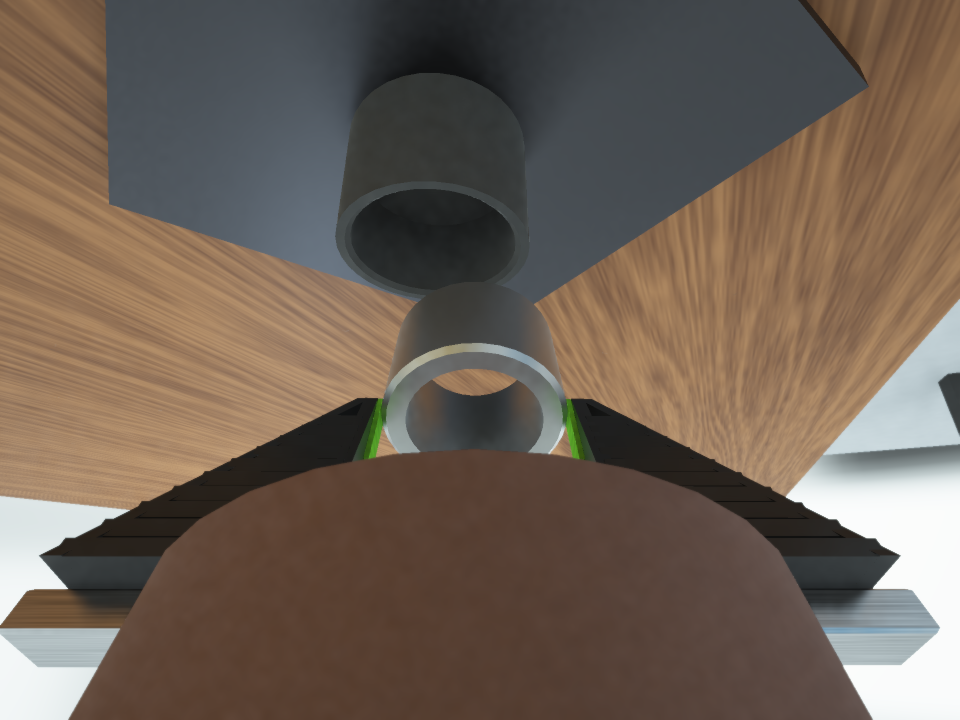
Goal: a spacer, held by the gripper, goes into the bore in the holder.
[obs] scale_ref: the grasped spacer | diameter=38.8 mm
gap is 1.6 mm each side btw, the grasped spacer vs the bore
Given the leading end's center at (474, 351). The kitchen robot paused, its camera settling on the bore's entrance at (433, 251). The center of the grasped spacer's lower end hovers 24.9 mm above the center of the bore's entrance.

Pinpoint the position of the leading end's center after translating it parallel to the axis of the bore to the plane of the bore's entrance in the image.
(474, 267)

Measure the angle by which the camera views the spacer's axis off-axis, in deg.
34.6 degrees

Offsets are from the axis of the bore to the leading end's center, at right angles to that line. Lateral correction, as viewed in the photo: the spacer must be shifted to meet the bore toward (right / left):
Left

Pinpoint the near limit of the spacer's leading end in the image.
(479, 281)

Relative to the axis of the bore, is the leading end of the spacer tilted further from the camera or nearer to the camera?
further

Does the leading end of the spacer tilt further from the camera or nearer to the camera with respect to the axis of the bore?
further

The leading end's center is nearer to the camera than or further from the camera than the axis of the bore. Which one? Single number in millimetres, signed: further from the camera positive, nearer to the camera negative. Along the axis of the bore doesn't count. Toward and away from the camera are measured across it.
7.0

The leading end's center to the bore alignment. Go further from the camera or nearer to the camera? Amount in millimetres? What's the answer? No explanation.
nearer, 7.0 mm

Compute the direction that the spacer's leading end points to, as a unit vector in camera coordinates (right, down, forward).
[-0.01, -0.58, 0.81]

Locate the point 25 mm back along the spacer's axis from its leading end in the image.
(474, 419)

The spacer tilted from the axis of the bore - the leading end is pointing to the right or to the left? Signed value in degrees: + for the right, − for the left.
1.5

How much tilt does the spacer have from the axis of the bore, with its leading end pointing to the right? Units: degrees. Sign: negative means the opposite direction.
1.5

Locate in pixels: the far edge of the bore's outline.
(435, 293)
